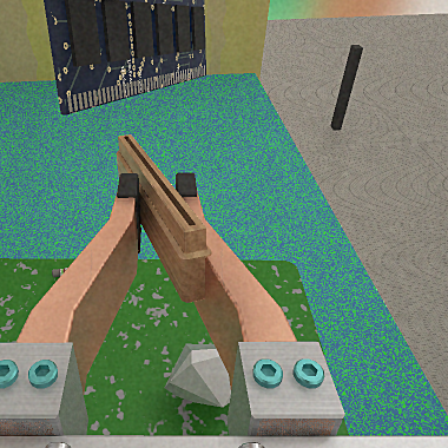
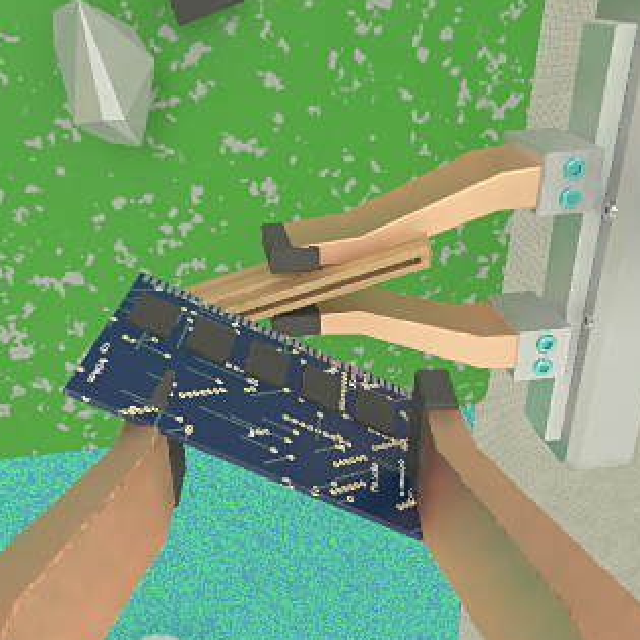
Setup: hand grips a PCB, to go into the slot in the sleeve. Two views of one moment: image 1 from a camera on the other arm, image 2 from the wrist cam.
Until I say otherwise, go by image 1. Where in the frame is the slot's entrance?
[150, 169]
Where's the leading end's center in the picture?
[152, 90]
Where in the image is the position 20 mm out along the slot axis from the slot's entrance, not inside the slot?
[147, 115]
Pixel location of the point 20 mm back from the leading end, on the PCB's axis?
[148, 19]
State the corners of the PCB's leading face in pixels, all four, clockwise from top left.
[66, 113], [200, 76], [204, 76], [72, 113]
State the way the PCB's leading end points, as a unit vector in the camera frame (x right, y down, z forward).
[0.07, 0.93, 0.37]
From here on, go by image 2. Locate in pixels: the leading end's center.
[302, 346]
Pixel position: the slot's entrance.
[271, 305]
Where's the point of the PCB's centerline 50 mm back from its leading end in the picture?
[278, 469]
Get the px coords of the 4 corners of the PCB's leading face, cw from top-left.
[149, 275], [449, 408], [445, 412], [147, 280]
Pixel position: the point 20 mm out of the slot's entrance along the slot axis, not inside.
[268, 338]
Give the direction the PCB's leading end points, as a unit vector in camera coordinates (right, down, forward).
[0.13, -0.59, 0.80]
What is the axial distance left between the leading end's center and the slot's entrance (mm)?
30.1 mm
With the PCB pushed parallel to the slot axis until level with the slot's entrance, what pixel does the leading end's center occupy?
[302, 295]
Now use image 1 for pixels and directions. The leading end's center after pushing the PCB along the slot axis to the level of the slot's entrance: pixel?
[158, 179]
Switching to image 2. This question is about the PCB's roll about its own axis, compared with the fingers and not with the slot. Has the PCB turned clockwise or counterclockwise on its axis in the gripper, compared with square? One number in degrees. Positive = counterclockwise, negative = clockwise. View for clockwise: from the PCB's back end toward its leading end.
-24.5
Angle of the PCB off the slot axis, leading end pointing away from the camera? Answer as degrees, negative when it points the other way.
-1.3
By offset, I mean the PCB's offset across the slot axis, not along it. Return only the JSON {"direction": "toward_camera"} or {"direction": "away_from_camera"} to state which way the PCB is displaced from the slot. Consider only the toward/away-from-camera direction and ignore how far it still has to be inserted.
{"direction": "toward_camera"}
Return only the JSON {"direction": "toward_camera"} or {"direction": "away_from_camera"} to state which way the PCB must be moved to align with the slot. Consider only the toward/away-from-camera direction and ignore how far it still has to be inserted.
{"direction": "away_from_camera"}
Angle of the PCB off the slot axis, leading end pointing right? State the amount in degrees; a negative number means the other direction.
5.5
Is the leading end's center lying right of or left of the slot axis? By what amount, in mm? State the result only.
Right, 9.1 mm
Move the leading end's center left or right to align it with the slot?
Left
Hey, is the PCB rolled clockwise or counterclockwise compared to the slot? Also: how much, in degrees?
Clockwise, 42.5°
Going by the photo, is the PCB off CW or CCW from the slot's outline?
It's off 42.5° CW.
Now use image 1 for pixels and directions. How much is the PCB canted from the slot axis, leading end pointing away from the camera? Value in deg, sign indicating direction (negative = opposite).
-5.6
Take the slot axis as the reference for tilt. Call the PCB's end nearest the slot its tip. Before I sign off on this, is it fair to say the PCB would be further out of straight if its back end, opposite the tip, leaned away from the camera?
Yes
